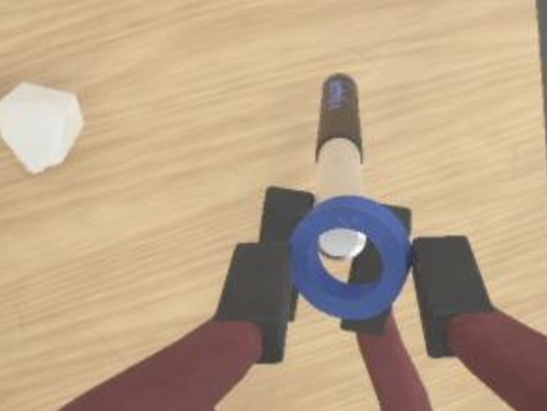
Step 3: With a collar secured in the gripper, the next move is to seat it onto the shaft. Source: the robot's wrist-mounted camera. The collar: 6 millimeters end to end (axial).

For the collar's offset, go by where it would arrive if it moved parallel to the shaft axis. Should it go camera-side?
Yes.

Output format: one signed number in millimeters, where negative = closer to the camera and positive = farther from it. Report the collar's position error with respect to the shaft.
1

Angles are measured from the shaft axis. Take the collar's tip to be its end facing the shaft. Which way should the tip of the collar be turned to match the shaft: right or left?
Left

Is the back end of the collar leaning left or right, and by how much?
Left, 15°

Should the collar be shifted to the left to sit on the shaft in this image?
Yes
